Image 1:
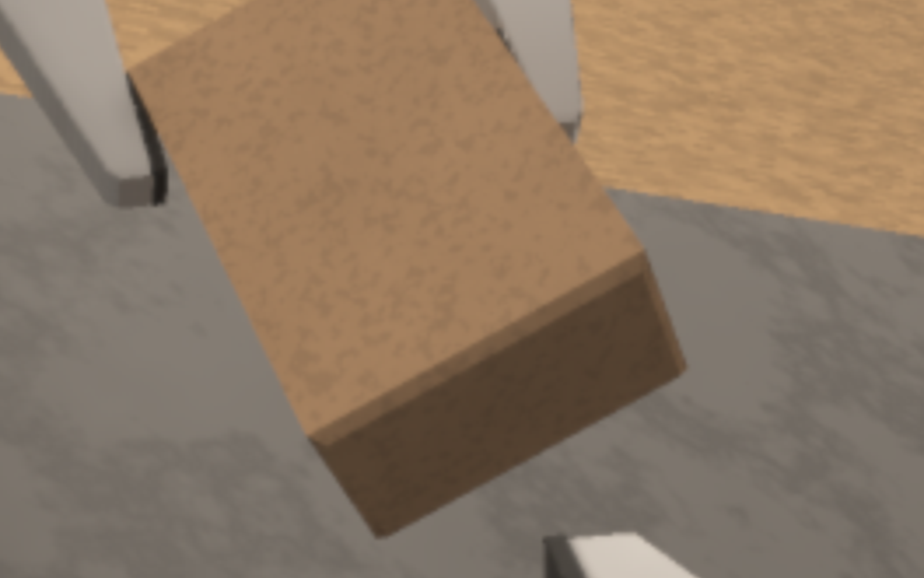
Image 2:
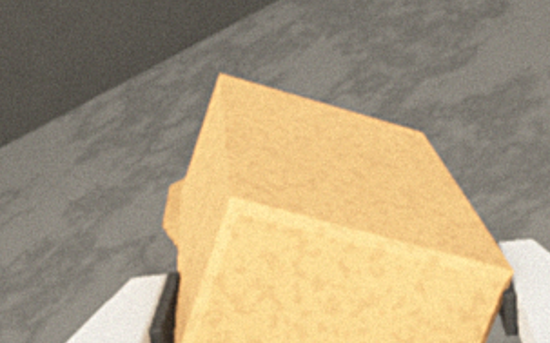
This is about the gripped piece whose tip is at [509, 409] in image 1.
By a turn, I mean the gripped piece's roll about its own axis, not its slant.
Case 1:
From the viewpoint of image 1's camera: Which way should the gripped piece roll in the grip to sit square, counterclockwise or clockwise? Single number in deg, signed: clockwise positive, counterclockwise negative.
24
